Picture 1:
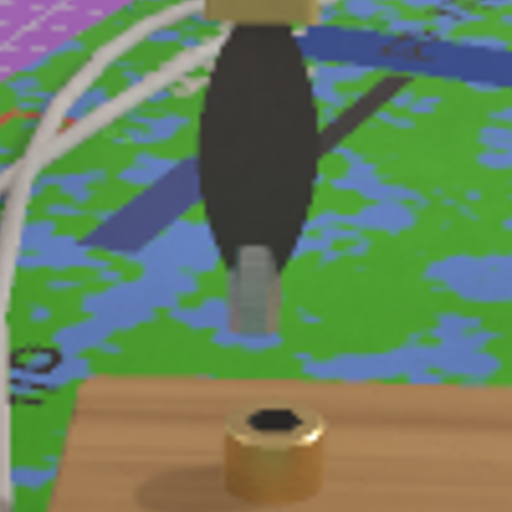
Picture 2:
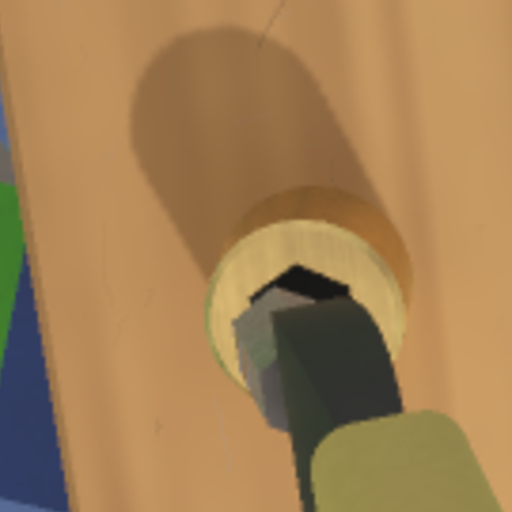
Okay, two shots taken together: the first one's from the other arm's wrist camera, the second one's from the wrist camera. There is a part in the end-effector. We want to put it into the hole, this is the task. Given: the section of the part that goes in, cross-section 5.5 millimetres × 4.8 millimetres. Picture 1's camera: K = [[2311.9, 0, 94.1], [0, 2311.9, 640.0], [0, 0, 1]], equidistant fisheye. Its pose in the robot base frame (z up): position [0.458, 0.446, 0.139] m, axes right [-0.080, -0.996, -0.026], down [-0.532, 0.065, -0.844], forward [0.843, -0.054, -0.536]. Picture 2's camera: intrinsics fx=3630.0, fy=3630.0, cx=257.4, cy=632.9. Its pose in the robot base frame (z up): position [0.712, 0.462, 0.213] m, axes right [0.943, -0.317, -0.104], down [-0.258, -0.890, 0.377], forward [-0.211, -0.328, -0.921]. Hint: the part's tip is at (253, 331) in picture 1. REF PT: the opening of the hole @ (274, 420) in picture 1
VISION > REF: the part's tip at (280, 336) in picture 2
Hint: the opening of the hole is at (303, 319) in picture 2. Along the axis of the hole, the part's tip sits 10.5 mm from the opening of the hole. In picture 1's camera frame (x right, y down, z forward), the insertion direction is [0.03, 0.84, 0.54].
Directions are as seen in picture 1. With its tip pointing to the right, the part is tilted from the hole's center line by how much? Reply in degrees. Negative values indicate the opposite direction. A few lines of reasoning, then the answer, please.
Tip at (253, 331)
30 mm back along its center line: (261, 47)
If it were straight, that would be at (254, 60)
The difference has a component of 6.7 px to the right
At about 9.84 px/mm, that's 6.7 / 9.84 = 0.7 mm
Its rear end leans asin(0.7 / 30) = 1° that way, so its tip points to the left
=> -1
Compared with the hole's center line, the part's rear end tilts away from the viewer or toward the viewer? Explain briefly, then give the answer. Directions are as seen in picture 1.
If it were straight, the part would be seen about 65° from end-on
It's seen about 80° from end-on
Its rear end leans 80 - 65 = 15° away from the viewer, so its tip points toward the viewer
=> Away
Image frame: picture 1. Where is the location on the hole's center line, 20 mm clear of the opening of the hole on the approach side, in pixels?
(276, 249)
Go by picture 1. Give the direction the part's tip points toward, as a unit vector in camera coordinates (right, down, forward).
[-0.01, 0.95, 0.30]
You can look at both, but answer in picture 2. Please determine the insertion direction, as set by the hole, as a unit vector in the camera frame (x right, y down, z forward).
[0.10, -0.38, 0.92]
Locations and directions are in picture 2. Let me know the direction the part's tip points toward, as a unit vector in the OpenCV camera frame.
[-0.15, -0.35, 0.92]
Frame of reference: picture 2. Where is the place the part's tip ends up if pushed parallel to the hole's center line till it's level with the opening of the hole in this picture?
(300, 277)
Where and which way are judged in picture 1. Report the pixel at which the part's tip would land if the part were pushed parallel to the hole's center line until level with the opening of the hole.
(252, 419)
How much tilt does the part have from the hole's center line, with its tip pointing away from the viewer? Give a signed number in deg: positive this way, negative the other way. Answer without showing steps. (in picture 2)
6
